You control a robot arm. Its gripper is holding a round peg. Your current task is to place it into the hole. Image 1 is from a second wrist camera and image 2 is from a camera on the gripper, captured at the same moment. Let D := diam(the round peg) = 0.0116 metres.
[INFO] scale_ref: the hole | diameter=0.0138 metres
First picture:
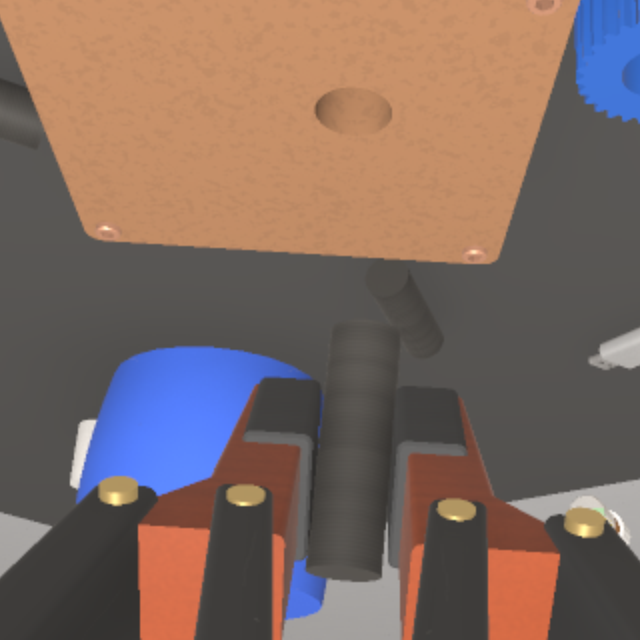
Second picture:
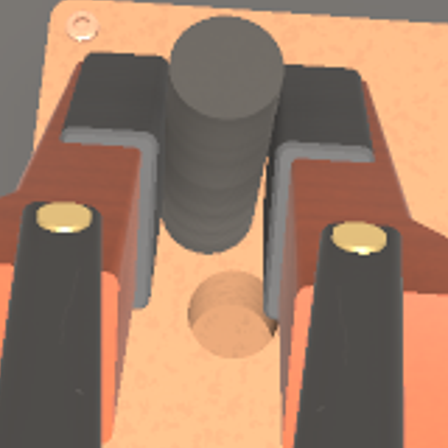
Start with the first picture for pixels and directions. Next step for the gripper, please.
Move the round peg 4.6 mm to the left and 1.0 mm nearer to the camera. Then push it straight in.
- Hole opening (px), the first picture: (353, 112)
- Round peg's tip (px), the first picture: (366, 334)
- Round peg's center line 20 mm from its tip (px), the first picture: (355, 450)
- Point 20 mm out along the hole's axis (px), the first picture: (346, 209)
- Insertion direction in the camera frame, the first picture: [0.06, -0.93, 0.35]
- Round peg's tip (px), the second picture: (207, 210)
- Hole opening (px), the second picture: (233, 314)
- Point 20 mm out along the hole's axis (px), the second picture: (237, 274)
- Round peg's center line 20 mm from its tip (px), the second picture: (216, 145)
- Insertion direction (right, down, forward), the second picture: [0.00, 0.40, 0.92]
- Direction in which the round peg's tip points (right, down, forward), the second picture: [-0.04, 0.42, 0.90]
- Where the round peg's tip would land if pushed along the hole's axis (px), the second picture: (203, 305)
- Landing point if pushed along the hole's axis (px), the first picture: (379, 117)
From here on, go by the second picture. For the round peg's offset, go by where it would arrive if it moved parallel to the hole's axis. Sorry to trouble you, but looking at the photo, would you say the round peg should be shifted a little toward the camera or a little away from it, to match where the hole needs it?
toward
